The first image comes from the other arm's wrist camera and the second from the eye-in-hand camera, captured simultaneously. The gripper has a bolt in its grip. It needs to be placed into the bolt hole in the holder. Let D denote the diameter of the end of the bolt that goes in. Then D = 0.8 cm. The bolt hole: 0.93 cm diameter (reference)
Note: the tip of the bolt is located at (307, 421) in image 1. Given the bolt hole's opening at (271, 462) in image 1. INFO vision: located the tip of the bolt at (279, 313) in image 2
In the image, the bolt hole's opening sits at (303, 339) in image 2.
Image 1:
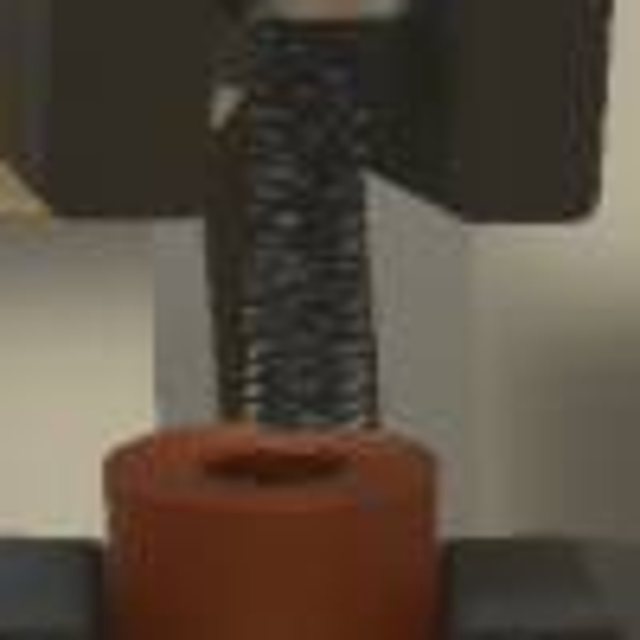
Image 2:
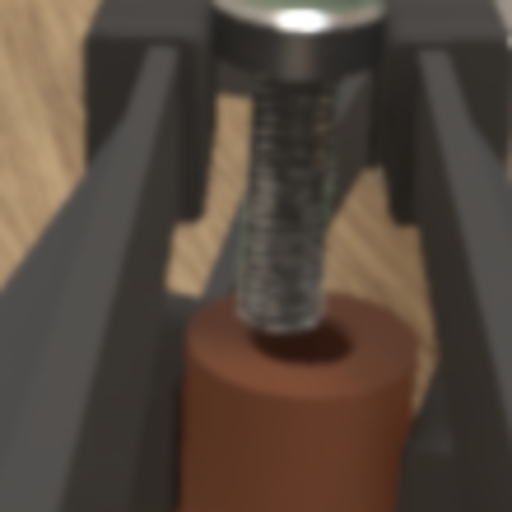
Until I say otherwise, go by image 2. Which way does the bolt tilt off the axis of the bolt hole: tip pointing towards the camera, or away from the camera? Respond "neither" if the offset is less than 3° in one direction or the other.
neither

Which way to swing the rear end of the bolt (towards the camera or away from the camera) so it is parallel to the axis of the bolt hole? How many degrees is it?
0°

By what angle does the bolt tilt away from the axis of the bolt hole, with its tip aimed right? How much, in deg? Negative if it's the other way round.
0
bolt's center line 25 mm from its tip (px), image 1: (308, 33)
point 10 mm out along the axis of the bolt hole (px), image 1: (271, 310)
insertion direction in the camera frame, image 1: [0.00, 1.00, 0.04]
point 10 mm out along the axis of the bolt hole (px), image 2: (310, 246)
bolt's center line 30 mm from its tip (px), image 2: (299, 13)
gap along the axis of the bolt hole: 3 mm
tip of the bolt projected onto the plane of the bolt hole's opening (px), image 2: (278, 336)
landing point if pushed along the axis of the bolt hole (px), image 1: (307, 460)

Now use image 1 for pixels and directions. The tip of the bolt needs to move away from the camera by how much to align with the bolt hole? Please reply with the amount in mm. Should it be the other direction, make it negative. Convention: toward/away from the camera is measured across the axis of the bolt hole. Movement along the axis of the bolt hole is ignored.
-1

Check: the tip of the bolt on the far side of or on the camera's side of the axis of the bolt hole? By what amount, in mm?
far side, 1 mm
